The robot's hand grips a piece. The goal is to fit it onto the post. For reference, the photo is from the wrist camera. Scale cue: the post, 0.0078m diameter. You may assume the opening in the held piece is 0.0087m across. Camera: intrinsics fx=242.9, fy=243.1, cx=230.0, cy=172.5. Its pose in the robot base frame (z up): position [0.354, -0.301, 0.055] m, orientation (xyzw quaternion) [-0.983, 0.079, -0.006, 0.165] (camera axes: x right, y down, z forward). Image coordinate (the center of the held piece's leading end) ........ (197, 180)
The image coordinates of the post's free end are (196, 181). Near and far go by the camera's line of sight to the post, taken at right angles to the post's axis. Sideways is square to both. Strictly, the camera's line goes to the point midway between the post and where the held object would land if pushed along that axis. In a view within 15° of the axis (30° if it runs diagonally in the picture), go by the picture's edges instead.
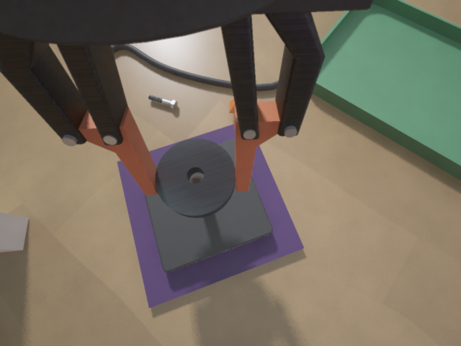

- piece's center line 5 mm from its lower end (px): (196, 177)
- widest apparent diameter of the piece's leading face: 76 px
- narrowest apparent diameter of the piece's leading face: 71 px
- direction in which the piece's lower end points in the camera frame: [0.01, 0.31, 0.95]
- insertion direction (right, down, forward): [0.01, 0.33, 0.95]
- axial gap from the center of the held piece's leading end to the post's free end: 2.9 mm
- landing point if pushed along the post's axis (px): (198, 181)
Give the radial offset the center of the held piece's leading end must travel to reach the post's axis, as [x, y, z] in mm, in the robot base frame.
[-1.0, 0.1, 0.0]
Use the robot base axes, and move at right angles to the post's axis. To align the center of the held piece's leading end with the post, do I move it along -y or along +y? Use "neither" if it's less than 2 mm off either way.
neither
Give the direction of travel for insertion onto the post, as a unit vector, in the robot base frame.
[0.00, 0.00, -1.00]
